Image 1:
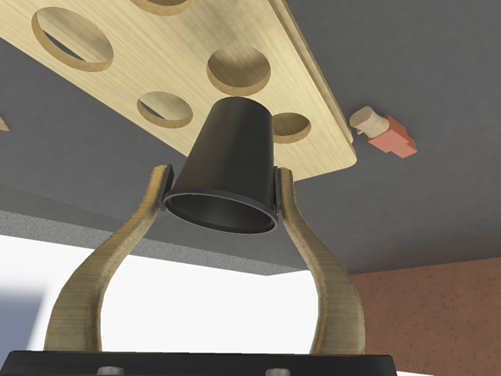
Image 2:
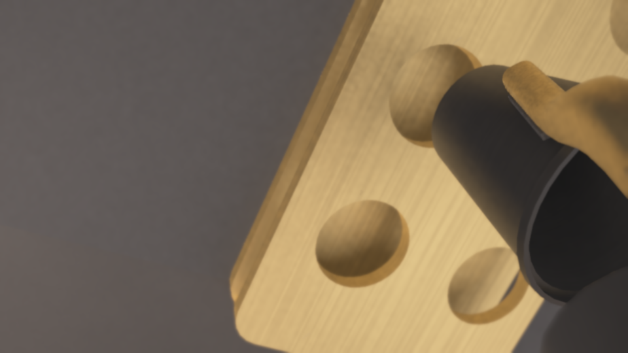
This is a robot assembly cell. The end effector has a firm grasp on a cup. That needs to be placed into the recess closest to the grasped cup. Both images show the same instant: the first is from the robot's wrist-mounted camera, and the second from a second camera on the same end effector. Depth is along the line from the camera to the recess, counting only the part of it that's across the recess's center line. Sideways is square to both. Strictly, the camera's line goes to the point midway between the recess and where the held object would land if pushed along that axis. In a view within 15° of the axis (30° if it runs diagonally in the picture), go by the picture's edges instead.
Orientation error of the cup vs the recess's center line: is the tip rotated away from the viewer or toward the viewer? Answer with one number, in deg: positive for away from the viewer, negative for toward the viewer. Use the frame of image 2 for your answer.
-9
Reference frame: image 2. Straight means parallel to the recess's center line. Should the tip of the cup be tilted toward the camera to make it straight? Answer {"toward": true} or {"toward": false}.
{"toward": false}
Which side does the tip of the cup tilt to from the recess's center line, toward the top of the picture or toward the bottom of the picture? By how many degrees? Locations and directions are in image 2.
3° up
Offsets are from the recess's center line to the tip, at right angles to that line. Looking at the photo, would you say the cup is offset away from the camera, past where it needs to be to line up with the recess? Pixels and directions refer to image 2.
No
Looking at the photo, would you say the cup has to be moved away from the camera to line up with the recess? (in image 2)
Yes
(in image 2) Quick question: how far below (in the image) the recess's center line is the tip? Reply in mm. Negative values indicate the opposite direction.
-0.3
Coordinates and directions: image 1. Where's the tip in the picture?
[242, 119]
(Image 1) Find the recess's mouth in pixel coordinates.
[238, 73]
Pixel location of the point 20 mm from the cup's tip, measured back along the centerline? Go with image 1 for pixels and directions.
[233, 158]
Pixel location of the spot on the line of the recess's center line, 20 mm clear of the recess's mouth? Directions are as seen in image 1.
[237, 104]
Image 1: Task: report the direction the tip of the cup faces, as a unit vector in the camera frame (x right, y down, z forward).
[0.16, -0.90, 0.40]
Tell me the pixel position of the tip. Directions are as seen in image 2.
[481, 119]
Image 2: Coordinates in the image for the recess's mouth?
[439, 97]
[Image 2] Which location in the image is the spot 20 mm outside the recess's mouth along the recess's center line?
[471, 115]
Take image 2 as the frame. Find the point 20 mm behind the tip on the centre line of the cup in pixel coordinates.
[533, 152]
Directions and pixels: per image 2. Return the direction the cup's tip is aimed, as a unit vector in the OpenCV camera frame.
[-0.32, -0.45, 0.84]
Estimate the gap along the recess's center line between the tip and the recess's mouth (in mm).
29.3
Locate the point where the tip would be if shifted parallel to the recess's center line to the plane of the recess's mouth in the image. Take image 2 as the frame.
[433, 93]
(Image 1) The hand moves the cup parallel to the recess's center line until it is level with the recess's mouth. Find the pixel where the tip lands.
[243, 71]
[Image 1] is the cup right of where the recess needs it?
yes
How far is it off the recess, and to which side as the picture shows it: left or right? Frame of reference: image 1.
2.3 mm to the right
